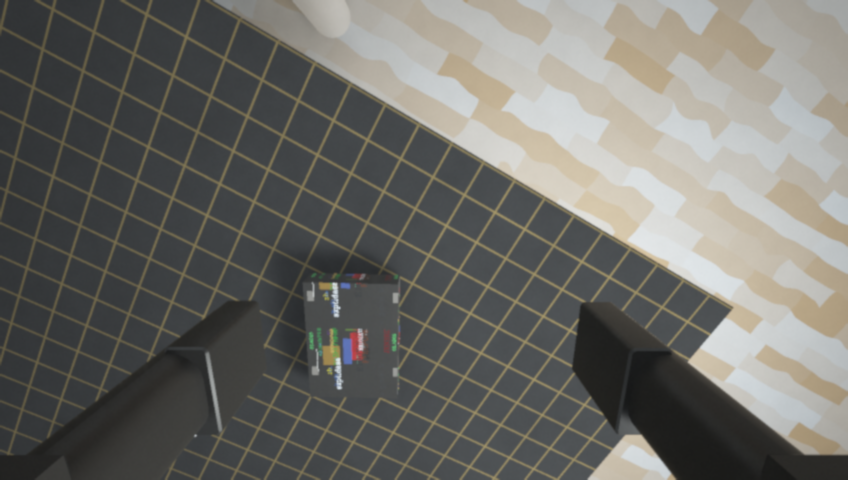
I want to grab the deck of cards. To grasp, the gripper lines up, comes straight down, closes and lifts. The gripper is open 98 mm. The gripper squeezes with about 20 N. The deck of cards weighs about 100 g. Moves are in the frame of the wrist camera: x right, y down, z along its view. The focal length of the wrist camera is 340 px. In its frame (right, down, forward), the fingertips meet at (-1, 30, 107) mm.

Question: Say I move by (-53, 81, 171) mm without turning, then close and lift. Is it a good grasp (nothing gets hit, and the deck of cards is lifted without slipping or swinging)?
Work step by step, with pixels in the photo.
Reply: Open fingertips: (296, 376) and (417, 376)
Their height above the table: 6 mm
Way in: clear.
The fingers overlap it by 13 mm from their tips.
Width at the pads: 68 mm
Once gripped, the pads press on it head-on.
Weight: about 100 g
Center of mass: (354, 336), 41 mm horizontally from the middle of where it's gripped
The pads can hold that.
Answer: Yes.

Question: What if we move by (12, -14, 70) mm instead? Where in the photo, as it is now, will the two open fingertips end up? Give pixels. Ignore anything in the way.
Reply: (350, 270) and (537, 271)

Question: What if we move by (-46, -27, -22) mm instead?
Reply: (37, 252) and (429, 254)

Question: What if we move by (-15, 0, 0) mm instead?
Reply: (216, 336) and (528, 337)

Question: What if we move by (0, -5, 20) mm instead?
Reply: (289, 307) and (551, 308)

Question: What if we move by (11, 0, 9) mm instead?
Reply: (306, 329) and (595, 330)

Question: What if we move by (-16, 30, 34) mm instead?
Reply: (265, 385) and (501, 385)

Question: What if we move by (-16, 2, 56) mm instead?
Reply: (284, 308) and (489, 308)
